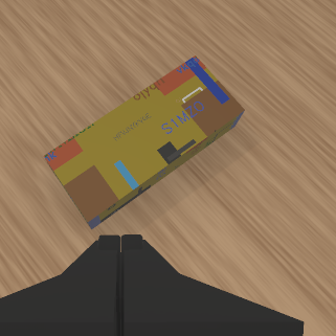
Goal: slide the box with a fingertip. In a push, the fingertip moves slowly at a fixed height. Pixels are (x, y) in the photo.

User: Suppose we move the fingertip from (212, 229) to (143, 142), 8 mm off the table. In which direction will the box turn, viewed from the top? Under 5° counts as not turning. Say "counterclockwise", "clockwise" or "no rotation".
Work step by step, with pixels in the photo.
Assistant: In the photo, it goes mostly up.
The center of mass is at (144, 140).
The push's line passes through the center of mass.
Pushing up, through the center of mass, slides it with almost no turn.
Answer: no rotation
